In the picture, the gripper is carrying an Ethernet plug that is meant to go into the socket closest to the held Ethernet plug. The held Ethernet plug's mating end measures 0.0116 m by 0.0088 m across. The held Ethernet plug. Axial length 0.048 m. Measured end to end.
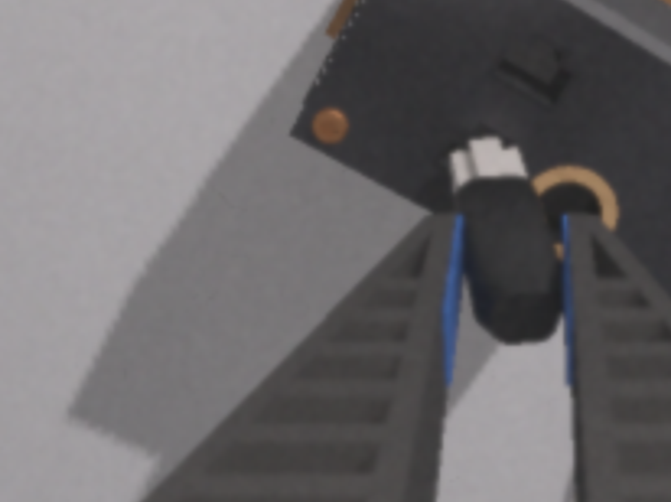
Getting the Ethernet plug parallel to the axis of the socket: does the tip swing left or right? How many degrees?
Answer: 8° right

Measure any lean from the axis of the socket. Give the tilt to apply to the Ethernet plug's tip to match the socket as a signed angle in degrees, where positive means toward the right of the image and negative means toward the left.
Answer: +8°

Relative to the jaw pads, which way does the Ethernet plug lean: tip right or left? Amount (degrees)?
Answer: 9° left

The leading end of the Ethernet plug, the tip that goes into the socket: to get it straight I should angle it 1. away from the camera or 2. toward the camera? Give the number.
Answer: 1

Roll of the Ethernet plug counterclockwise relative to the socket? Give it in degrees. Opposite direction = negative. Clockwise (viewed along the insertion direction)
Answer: 32

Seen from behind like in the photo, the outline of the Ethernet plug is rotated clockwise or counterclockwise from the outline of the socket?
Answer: counterclockwise

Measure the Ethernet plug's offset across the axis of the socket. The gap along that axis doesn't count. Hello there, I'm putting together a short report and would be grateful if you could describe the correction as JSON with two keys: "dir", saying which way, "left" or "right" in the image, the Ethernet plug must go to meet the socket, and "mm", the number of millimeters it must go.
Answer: {"dir": "left", "mm": 1.2}

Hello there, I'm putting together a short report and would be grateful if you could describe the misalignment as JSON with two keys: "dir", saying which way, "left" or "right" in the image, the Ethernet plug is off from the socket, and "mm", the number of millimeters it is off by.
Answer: {"dir": "right", "mm": 1.2}

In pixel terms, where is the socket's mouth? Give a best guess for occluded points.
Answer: [477, 162]

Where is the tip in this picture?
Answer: [484, 166]

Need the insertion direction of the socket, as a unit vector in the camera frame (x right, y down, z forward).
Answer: [-0.04, -0.38, 0.92]

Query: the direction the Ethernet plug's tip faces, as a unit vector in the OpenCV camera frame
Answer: [-0.16, -0.50, 0.85]

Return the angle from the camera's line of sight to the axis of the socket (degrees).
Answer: 19

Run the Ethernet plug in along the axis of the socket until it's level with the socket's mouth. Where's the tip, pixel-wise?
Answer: [484, 160]

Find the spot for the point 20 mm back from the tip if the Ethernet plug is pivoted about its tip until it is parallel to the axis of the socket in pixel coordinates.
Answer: [483, 208]
